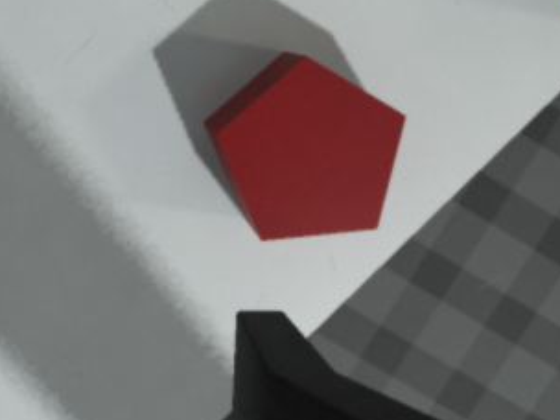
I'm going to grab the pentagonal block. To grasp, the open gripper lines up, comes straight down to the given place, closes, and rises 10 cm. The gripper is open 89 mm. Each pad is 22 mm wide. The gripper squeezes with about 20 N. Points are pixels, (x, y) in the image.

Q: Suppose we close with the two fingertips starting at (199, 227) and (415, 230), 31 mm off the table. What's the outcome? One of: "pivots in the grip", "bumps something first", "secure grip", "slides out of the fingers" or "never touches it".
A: secure grip
